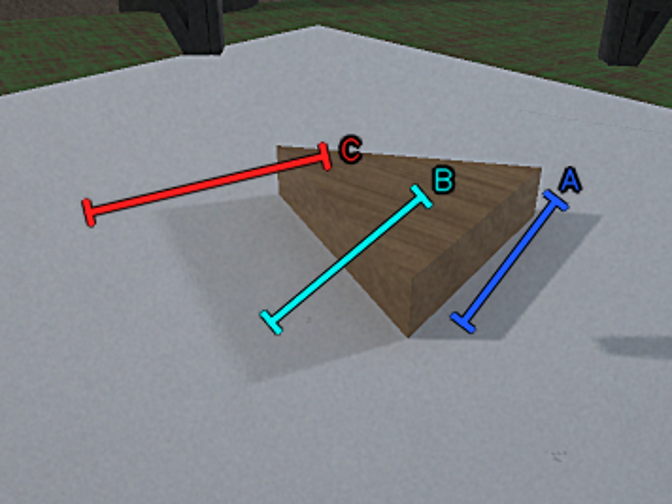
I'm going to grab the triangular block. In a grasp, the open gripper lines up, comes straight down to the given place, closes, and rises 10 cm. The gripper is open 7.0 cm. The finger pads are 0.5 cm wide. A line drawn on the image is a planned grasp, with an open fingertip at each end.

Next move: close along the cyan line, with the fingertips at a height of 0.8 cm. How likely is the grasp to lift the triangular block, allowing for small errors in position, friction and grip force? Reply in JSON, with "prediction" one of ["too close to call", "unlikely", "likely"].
{"prediction": "unlikely"}
